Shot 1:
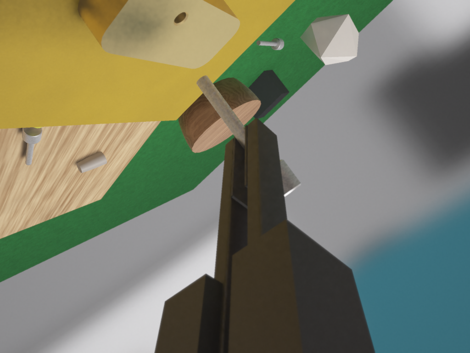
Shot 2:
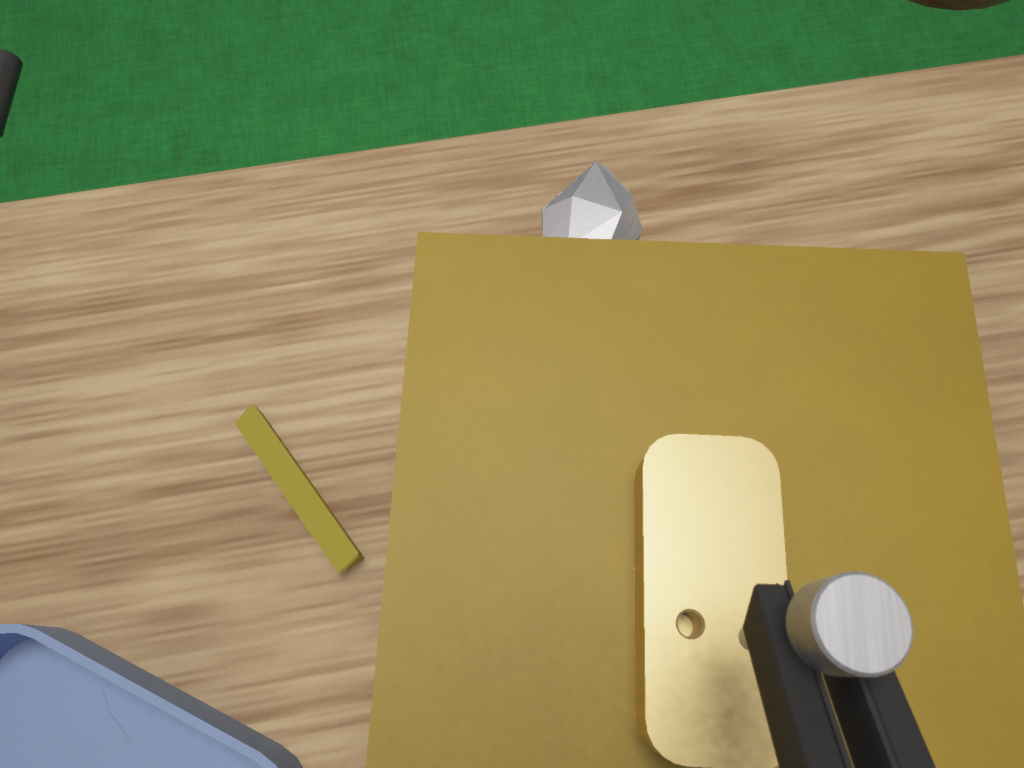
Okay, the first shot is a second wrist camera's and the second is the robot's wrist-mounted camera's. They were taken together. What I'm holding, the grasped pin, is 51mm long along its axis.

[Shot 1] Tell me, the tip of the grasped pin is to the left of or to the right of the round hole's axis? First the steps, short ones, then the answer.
Leading end at (201, 80), round hole at (181, 18)
Gap along the axis ≈ 23.8 mm
Pushed straight in, it lands at (165, 29)
Its miss has a component of 19.2 px left
Scale that way ≈ 2.74 px/mm
Offset = 19.2 / 2.74 = 7.0 mm
Answer: Left
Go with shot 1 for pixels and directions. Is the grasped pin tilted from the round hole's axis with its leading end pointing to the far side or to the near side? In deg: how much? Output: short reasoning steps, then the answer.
If it were straight, the grasped pin would be seen about 68° from end-on
It's seen about 68° from end-on
Its tail end leans 68 - 68 = 0°
Answer: 0 degrees
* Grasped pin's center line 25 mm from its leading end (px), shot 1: (242, 135)
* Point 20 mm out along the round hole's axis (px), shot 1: (212, 60)
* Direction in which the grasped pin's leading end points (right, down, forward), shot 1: [-0.58, -0.81, 0.12]
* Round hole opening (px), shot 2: (690, 624)
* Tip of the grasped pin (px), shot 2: (751, 637)
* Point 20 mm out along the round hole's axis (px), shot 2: (712, 618)
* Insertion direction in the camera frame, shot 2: [0.00, 0.34, 0.94]
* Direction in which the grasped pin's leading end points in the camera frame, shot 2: [0.00, 0.34, 0.94]
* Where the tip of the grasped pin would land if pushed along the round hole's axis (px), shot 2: (720, 641)
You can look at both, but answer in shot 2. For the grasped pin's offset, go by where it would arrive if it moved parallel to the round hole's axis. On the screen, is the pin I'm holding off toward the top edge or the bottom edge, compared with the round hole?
bottom
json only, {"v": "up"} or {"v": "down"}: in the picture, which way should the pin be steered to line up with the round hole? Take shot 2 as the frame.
{"v": "up"}
